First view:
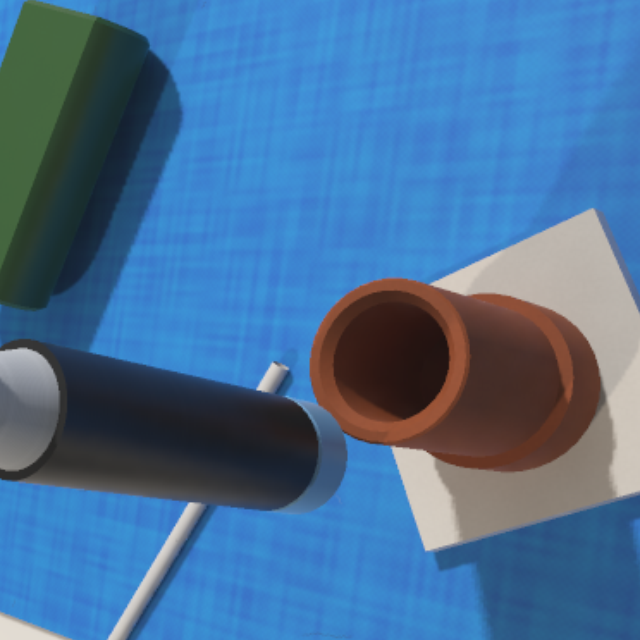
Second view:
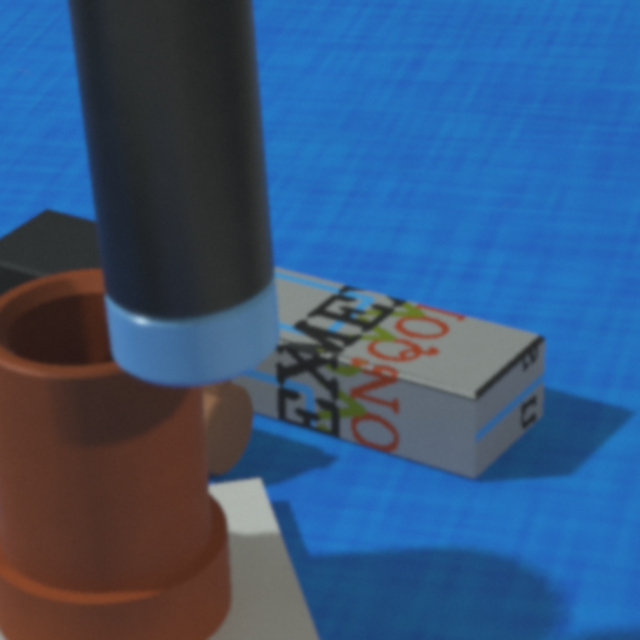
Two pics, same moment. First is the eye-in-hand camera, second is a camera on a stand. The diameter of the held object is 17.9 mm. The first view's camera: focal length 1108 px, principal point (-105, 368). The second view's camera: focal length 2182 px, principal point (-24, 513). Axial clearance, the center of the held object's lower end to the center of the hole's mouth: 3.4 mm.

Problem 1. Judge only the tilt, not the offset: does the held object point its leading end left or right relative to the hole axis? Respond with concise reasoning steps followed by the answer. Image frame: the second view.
Leading end at (196, 348)
30 mm back along its center line: (168, 85)
If it were straight, that would be at (179, 84)
The difference has a component of 11.0 px left
At about 10.12 px/mm, that's 11.0 / 10.12 = 1.1 mm
Its tail end leans asin(1.1 / 30) = 2° that way, so its leading end points right
=> Right
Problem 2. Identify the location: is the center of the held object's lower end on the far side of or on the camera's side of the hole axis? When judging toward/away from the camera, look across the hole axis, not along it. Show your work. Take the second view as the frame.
The second view: leading end at (196, 348), hole at (85, 319)
The first view: leading end at (298, 457), hole at (383, 360)
Let g be the gap along the axis, d the offset away from the second view's camera, and s the offset to the right in the second view
s ≈ 11.8 mm
In the second view it looks -4.3 mm out along the axis: 0.88 g + 0.47 d - 0.01 s = -4.3
In the first view it looks 8.5 mm out along the axis: 0.5 g - 0.76 d - 0.41 s = 8.5
Solving: g = 3.4 mm, d = -15.3 mm
=> Camera's side
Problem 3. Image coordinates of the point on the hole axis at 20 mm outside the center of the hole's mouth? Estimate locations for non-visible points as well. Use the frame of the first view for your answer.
(307, 344)
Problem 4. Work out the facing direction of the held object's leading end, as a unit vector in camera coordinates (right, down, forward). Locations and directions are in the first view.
[0.79, 0.15, 0.59]
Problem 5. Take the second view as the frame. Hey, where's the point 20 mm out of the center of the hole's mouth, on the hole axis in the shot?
(70, 157)
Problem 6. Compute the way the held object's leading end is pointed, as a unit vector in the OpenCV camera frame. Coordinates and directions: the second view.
[0.15, 0.83, 0.53]
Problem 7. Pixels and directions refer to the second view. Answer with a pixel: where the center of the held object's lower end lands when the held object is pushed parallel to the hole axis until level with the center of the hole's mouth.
(198, 376)
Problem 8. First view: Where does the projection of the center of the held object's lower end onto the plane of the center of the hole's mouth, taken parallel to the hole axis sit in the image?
(310, 458)
